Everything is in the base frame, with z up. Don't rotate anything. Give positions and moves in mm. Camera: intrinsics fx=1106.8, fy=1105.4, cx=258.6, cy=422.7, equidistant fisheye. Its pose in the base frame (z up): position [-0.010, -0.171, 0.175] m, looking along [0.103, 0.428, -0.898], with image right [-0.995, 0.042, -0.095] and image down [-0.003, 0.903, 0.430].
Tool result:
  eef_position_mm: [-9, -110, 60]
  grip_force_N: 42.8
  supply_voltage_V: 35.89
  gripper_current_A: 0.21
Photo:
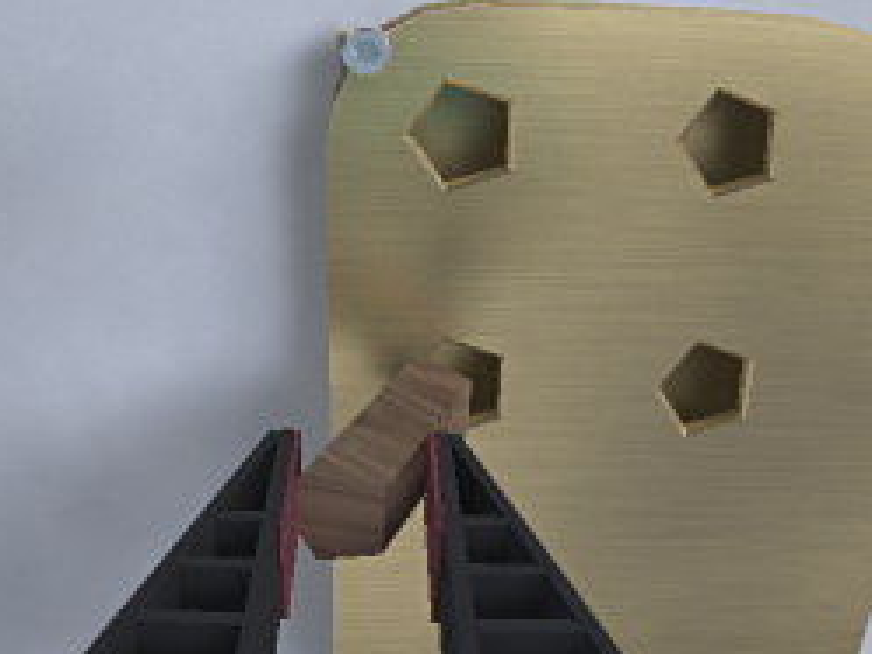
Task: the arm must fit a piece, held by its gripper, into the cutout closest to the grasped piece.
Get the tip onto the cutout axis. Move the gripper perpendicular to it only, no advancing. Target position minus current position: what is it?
[-4, 0, 0]

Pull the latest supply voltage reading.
35.89 V

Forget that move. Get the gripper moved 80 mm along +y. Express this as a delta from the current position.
[0, 80, 0]
